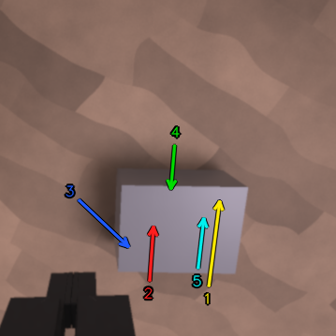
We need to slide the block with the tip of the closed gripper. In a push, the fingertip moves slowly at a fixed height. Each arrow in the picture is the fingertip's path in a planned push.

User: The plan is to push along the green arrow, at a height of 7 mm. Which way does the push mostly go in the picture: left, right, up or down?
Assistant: down

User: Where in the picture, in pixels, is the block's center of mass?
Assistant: [173, 218]

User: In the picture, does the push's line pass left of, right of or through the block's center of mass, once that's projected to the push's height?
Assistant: Through it

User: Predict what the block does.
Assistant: It slides along with almost no turn.
